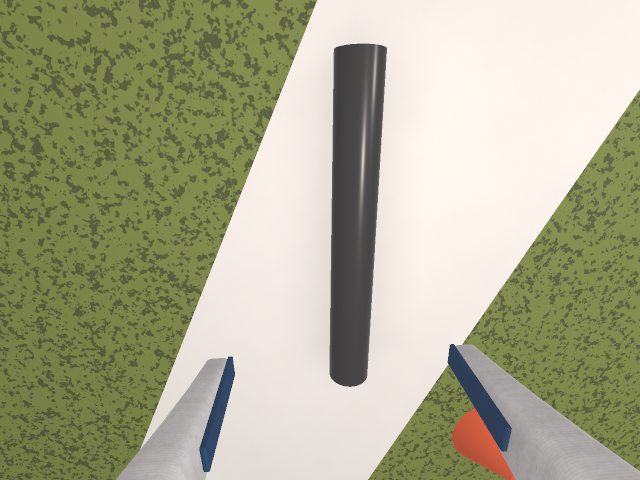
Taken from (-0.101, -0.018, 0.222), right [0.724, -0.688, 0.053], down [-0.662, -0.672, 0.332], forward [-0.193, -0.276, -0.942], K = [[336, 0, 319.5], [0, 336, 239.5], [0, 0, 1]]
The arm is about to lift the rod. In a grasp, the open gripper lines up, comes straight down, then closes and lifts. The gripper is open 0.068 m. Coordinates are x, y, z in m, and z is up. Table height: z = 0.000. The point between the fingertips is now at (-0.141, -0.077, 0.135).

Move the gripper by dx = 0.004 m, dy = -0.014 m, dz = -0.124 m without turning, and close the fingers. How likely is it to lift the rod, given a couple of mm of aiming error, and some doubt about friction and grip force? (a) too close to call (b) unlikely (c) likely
c

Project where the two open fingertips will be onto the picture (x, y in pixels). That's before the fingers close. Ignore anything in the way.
(288, 246) and (389, 242)

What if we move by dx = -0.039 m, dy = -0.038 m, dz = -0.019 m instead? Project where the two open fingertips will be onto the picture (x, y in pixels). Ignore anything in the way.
(247, 441) and (408, 430)

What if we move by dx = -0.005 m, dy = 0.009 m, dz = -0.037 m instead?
(225, 298) and (389, 290)

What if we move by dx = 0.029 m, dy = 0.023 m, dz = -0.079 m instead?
(268, 195) and (403, 190)

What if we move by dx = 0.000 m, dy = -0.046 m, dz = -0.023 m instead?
(329, 391) and (490, 381)
